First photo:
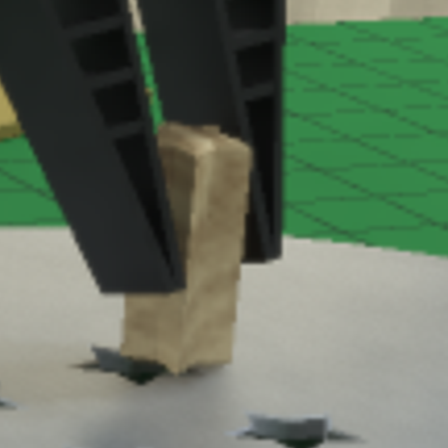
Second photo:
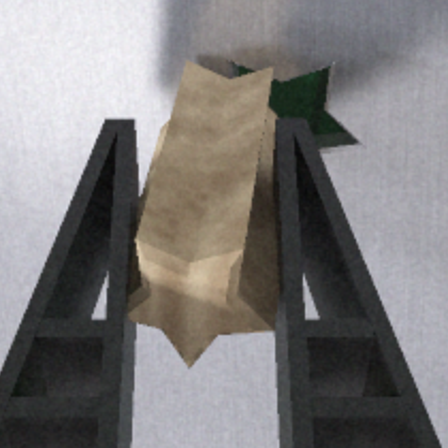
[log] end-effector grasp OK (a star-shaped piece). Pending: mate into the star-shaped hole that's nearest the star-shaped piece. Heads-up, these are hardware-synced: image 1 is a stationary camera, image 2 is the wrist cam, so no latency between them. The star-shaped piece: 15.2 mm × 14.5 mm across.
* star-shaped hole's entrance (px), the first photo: (135, 364)
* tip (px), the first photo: (174, 359)
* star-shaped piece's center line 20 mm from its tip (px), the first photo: (187, 218)
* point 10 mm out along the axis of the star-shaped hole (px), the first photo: (140, 293)
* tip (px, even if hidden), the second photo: (230, 109)
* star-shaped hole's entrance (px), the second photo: (281, 122)
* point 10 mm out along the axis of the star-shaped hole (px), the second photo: (272, 178)
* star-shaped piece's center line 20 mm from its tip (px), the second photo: (206, 223)
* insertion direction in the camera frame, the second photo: [0.14, -0.48, 0.86]
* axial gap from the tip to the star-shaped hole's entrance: 0.4 mm
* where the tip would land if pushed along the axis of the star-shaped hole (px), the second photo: (230, 107)
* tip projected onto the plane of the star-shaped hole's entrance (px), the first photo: (174, 361)
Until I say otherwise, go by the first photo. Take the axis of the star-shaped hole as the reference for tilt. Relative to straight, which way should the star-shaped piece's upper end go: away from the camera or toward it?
Its upper end should go away from the camera.
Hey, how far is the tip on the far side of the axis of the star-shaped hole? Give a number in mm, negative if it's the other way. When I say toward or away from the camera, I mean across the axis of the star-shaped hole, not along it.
+2.5
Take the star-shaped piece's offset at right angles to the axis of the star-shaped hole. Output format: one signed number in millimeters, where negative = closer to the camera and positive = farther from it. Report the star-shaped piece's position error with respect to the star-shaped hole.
2.5
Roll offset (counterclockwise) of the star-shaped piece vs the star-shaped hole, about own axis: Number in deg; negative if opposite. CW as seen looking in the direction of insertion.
-3
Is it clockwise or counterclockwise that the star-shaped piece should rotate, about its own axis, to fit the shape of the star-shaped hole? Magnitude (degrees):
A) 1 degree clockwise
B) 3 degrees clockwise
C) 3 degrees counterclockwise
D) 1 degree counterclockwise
C
